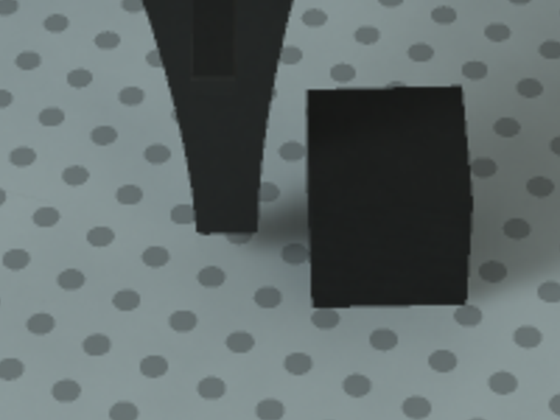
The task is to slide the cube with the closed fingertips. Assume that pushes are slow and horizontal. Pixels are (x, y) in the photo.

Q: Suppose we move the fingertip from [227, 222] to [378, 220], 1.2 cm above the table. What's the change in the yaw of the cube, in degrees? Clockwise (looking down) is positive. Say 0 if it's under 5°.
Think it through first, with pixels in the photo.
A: In the photo, it goes mostly right.
The center of mass is at [386, 197]. Projected to the push's height, it's at [386, 220].
The push's line passes through the center of mass.
Pushing right, through the center of mass, slides it with almost no turn.
Answer: 0
